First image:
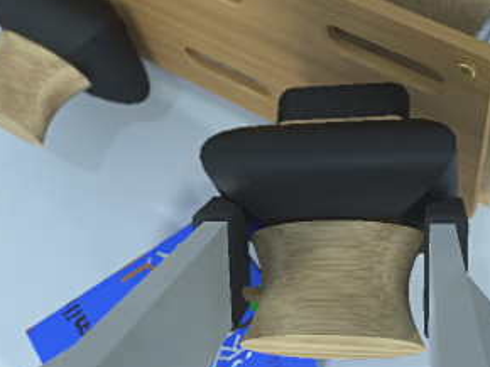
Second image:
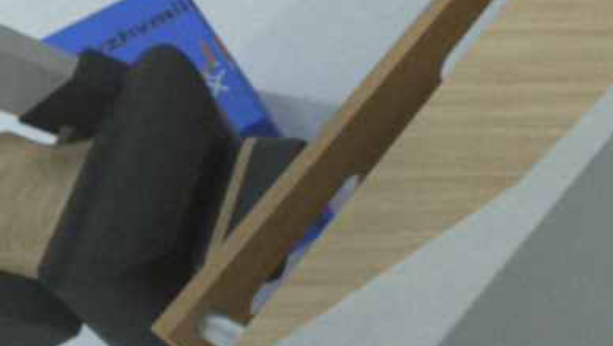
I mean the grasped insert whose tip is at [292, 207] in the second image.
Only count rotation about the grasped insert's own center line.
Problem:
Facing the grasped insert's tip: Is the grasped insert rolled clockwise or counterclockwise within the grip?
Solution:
Clockwise
